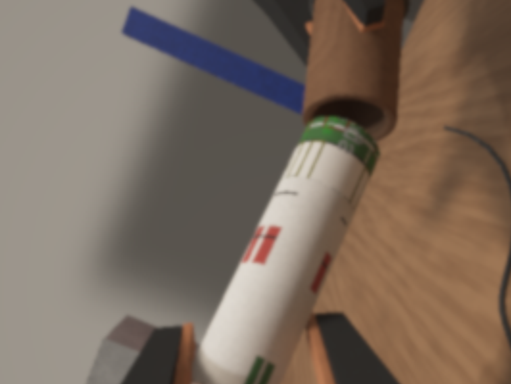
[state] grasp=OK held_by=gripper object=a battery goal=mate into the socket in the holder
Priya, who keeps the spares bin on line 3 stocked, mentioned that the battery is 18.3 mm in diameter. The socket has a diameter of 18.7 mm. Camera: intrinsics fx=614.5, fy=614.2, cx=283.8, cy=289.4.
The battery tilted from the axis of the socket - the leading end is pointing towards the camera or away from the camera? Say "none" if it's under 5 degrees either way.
none
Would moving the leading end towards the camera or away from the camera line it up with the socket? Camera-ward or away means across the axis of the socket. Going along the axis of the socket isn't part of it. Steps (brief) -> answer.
Leading end at [343, 141], socket at [349, 122]
Gap along the axis ≈ 12.7 mm
Pushed straight in, it lands at [347, 94]
Its miss has a component of 27.7 px towards the camera
Scale that way ≈ 2.29 px/mm
Offset = 27.7 / 2.29 = 12.1 mm
Answer: Away
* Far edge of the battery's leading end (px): [341, 162]
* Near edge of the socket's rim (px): [351, 101]
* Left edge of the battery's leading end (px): [307, 129]
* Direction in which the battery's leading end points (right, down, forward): [0.40, -0.87, 0.28]
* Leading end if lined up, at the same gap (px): [345, 166]
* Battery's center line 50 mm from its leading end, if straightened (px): [325, 352]
